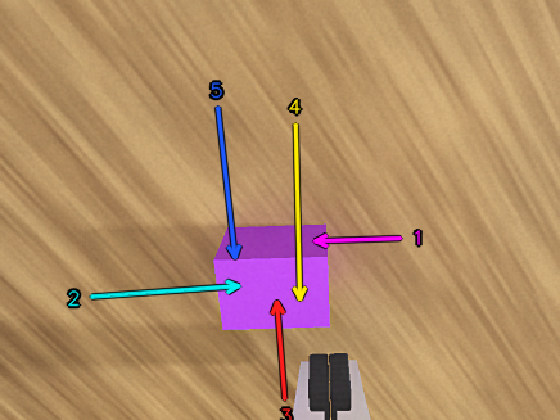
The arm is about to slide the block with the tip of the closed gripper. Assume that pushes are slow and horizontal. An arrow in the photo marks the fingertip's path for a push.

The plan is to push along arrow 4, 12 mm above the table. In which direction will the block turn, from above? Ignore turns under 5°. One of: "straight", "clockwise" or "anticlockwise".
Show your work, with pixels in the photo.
The push goes from (295, 124) to (299, 298).
In the photo, it goes mostly down.
The center of mass is at (276, 275). Projected to the push's height, it's at (275, 281).
The push's line passes right of the center of mass.
Pushing down, right of the center of mass, turns it clockwise.
Answer: clockwise
